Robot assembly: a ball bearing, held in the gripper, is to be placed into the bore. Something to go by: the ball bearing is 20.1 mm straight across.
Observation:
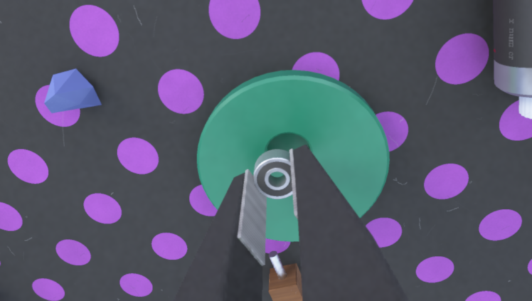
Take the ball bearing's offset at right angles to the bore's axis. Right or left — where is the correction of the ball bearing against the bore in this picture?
Right
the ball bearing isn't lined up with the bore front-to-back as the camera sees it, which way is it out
back, away from the camera
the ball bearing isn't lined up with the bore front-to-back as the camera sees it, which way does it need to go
forward, toward the camera
